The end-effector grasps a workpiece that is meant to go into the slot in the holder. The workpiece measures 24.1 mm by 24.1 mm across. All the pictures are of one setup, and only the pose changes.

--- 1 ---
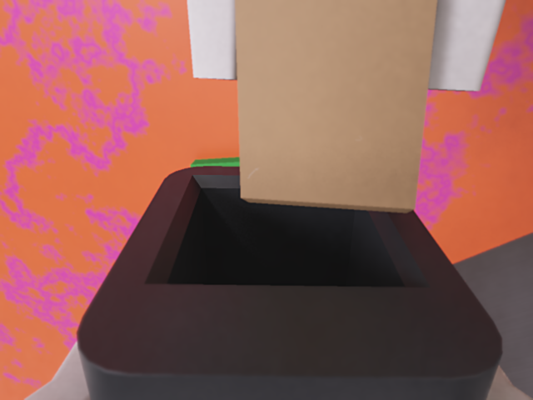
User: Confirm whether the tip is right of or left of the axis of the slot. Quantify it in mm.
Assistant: Right, 7.7 mm

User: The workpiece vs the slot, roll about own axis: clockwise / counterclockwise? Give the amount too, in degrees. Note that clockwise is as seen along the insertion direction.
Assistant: Clockwise, 13.5°

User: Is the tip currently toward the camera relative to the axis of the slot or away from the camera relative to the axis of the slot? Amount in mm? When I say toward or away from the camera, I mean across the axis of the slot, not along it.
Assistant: Away, 4.7 mm

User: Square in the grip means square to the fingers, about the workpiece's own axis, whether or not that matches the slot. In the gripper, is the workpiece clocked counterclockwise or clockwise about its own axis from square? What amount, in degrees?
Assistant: Counterclockwise, 2.3°
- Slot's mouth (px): (282, 217)

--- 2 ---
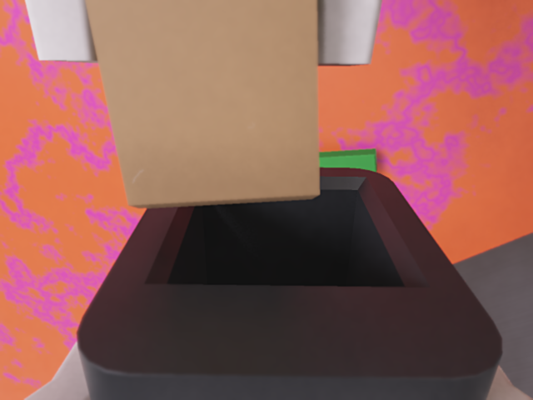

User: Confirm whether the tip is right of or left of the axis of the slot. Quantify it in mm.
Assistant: Left, 8.1 mm

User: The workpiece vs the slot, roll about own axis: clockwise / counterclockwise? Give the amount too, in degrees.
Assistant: 0.0°

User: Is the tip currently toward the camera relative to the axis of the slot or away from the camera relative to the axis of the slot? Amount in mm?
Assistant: Toward, 0.6 mm
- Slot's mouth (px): (282, 217)

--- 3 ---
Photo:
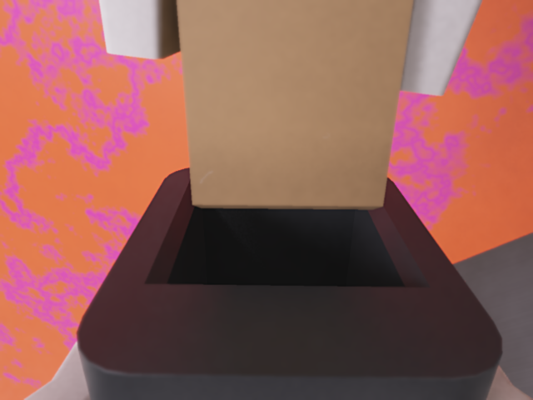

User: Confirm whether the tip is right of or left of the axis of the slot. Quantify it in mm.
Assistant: 0.0 mm

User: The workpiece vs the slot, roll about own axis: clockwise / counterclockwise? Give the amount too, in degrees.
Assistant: 0.0°

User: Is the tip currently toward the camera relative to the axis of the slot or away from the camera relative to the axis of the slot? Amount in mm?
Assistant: Toward, 0.4 mm
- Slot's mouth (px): (282, 217)
